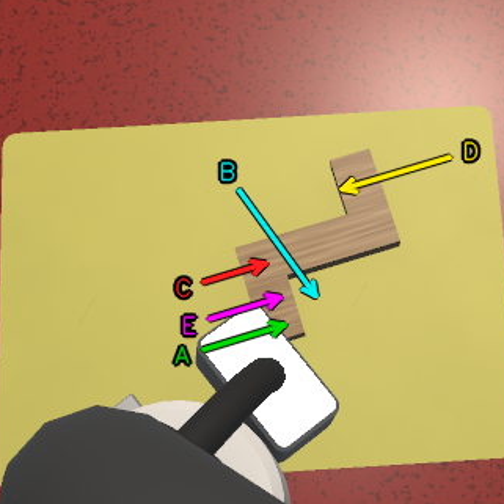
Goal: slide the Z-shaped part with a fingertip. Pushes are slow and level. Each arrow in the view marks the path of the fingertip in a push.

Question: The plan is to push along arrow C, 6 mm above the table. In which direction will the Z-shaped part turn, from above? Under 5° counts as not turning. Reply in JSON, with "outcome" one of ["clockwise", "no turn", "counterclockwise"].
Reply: {"outcome": "no turn"}
